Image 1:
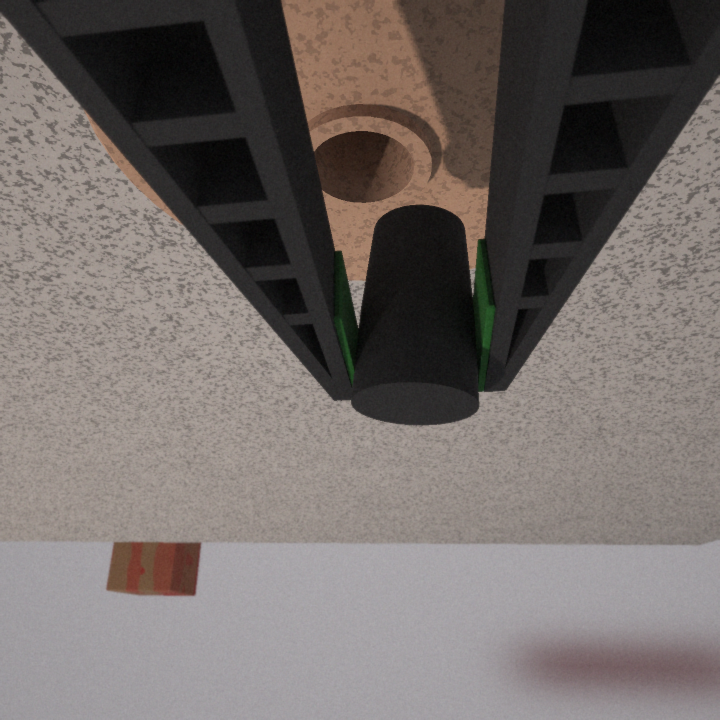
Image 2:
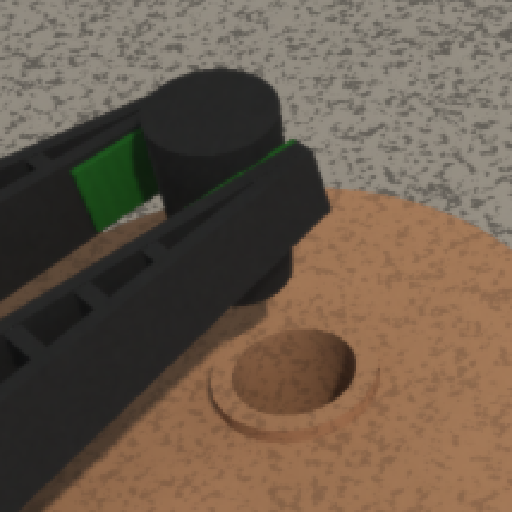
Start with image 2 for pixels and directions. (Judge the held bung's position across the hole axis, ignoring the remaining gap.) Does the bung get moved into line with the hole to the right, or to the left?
right
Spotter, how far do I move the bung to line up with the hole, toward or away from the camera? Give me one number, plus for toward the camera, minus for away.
+9.2 mm
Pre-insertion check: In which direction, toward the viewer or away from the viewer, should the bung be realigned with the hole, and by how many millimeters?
Toward the viewer, 9.2 mm
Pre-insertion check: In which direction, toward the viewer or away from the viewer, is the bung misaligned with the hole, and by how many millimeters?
Away from the viewer, 9.2 mm
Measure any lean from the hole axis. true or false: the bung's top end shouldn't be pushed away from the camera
false
